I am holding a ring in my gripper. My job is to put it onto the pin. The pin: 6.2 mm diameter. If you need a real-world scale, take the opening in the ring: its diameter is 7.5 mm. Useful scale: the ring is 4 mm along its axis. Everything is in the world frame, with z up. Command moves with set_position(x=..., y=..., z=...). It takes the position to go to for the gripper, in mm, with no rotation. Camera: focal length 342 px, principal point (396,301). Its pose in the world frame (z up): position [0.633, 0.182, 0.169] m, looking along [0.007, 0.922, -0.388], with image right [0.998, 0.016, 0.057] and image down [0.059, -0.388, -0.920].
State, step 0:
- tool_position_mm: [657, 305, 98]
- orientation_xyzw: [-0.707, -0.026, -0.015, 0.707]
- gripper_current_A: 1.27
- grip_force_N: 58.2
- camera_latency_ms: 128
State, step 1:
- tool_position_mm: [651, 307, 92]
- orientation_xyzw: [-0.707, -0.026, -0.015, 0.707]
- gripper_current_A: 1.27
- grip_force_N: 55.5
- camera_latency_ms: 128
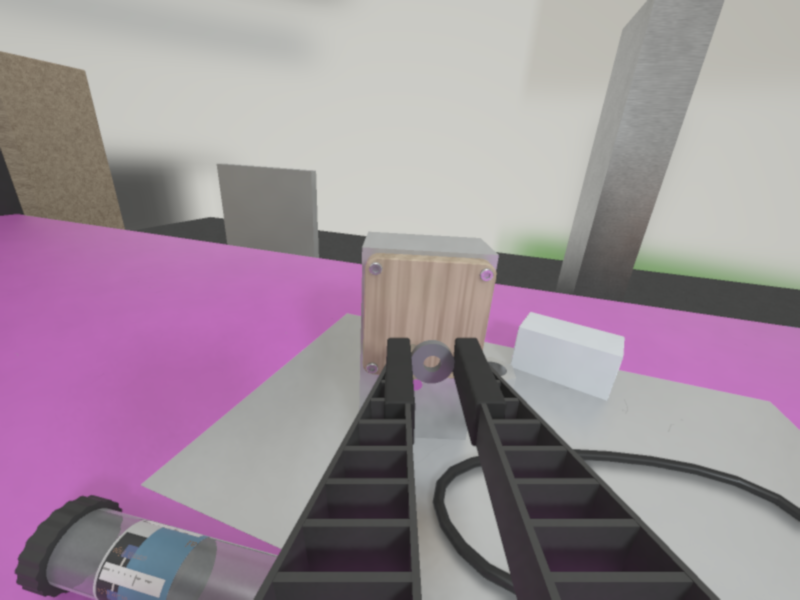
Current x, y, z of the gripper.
[651, 307, 92]
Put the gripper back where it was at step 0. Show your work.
Now at [651, 307, 92]
Move by [6, -2, 6]
x: 651 + 6 = 657
y: 307 - 2 = 305
z: 92 + 6 = 98
=> set_position(x=657, y=305, z=98)
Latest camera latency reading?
128 ms
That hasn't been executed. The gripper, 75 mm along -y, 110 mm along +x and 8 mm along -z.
set_position(x=761, y=232, z=84)
